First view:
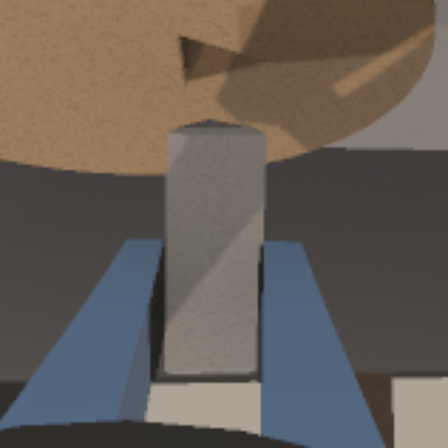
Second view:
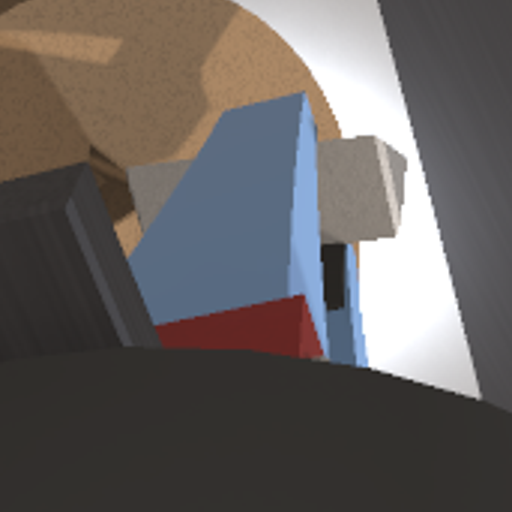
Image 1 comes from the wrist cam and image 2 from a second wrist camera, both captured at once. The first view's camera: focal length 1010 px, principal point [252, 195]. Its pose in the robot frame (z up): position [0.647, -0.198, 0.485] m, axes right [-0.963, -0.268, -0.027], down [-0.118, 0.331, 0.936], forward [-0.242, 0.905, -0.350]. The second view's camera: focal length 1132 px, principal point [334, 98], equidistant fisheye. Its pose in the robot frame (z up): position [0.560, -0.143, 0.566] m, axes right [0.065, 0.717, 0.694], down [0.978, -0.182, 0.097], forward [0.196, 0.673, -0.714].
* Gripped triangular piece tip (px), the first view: [214, 124]
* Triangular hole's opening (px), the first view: [212, 62]
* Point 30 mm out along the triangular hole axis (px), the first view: [204, 222]
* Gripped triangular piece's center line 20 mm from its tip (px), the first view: [211, 237]
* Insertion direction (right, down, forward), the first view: [0.03, -0.94, 0.35]
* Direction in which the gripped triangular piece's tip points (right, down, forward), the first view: [0.03, -0.98, -0.19]
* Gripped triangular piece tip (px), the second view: [145, 206]
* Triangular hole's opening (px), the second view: [111, 195]
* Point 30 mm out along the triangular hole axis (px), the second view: [215, 227]
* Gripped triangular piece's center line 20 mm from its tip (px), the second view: [255, 192]
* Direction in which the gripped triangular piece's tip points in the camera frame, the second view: [-0.95, 0.14, 0.29]
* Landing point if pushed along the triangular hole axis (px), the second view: [105, 193]
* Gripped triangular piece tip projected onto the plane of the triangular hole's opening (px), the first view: [216, 59]

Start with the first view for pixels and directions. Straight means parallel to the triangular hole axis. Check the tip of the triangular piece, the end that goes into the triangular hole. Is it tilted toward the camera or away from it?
Toward the camera

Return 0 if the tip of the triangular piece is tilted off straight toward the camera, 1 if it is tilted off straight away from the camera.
0

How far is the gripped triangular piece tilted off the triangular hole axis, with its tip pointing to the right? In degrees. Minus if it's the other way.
-1

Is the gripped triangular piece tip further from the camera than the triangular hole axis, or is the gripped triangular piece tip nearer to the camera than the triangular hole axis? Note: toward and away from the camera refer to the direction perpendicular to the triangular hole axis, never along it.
Nearer

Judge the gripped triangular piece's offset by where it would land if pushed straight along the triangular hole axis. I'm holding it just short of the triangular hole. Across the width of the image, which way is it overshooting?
To the right.

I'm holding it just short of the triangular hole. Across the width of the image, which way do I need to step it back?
To the left.

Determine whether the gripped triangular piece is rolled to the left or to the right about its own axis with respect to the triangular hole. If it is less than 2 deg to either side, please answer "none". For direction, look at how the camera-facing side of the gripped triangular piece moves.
Left
